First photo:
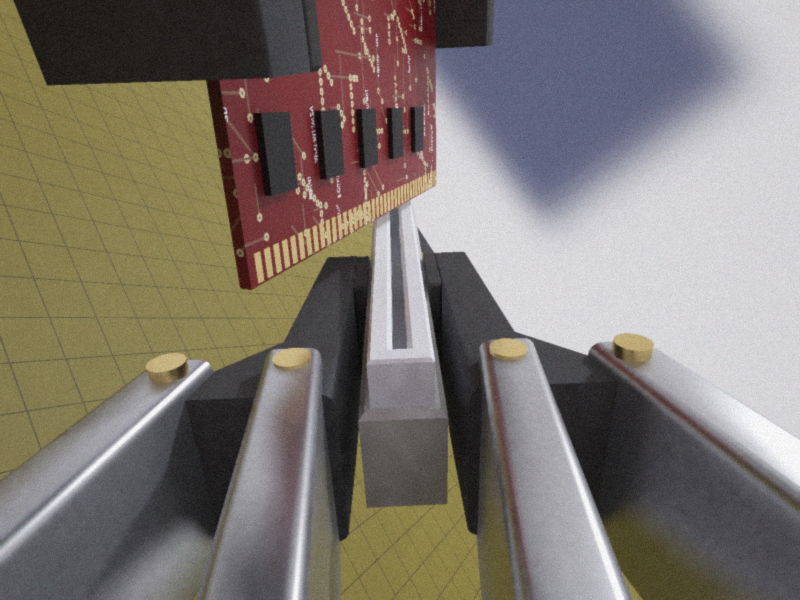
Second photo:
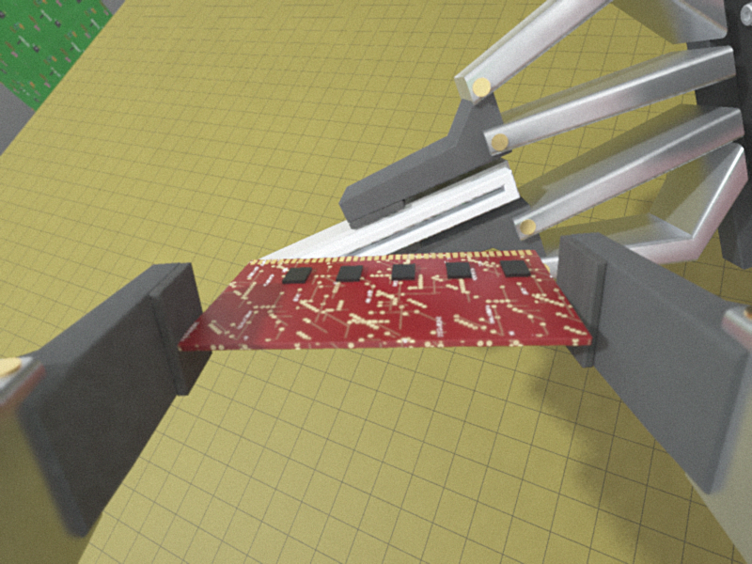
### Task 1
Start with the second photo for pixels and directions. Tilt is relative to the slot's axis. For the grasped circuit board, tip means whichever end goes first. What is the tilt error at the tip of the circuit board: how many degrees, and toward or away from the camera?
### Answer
2° toward the camera

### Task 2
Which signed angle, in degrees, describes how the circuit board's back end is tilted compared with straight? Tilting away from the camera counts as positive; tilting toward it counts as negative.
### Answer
+2°

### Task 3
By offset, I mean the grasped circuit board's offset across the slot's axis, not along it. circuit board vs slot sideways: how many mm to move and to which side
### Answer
4.0 mm, left

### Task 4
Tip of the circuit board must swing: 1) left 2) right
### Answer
1

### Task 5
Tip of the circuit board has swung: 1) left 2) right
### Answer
2

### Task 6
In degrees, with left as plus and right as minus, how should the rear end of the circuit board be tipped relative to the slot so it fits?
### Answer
-6°

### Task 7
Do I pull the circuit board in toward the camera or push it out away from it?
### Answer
Pull it in toward the camera, 2.3 mm.

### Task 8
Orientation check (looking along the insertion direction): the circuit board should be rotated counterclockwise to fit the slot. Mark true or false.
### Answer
True

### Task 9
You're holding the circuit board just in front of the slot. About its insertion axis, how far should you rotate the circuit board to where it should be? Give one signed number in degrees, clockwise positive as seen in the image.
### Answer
-20°
